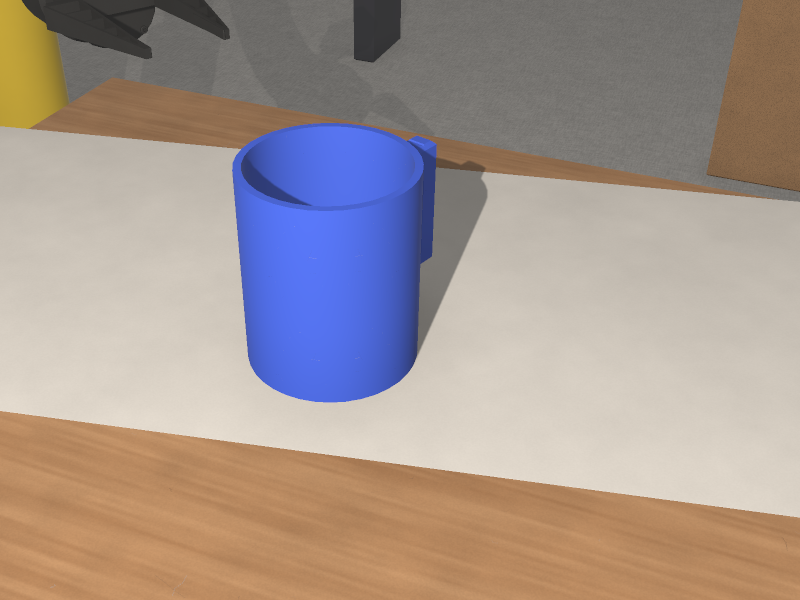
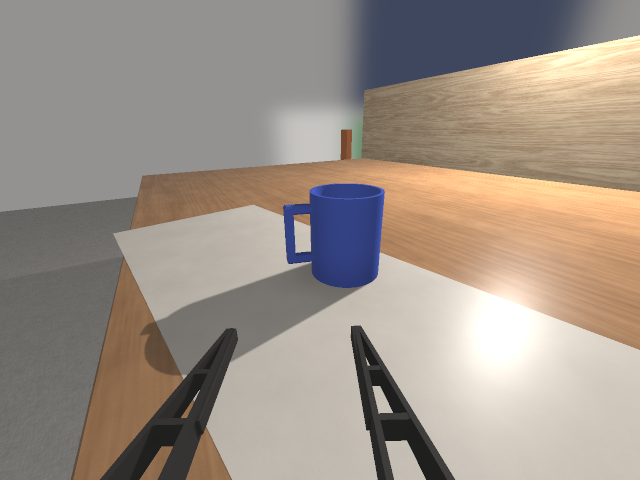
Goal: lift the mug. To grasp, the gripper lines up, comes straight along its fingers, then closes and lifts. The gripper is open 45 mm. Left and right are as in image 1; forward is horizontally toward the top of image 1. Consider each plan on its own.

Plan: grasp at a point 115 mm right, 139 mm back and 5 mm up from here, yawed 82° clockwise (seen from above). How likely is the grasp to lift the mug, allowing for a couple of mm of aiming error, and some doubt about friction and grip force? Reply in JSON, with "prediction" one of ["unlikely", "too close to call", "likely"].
{"prediction": "too close to call"}

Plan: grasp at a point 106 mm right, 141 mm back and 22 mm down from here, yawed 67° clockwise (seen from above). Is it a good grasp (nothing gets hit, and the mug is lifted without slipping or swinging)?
Yes

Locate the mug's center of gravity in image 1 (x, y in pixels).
[340, 267]

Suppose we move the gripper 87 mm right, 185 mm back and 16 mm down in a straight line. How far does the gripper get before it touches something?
About 163 mm

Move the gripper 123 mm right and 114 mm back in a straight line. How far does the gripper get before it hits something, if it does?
All the way

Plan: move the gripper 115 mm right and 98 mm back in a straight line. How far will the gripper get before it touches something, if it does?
All the way

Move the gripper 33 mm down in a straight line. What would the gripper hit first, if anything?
Nothing
